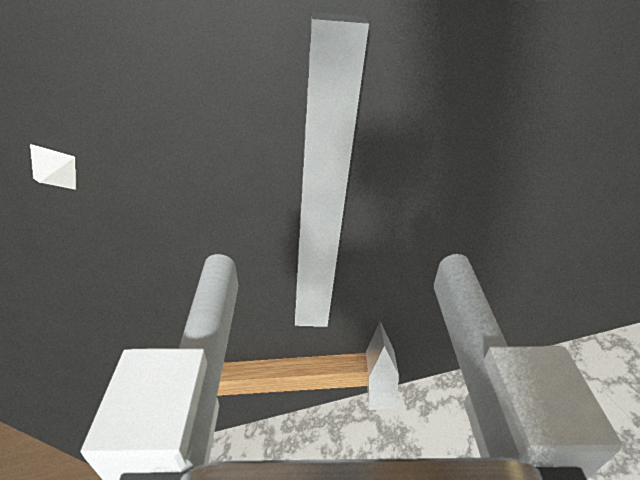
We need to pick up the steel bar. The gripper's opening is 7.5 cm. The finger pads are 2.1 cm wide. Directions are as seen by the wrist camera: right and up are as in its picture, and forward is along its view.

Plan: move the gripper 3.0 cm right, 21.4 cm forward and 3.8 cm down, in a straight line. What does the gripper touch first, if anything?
The steel bar
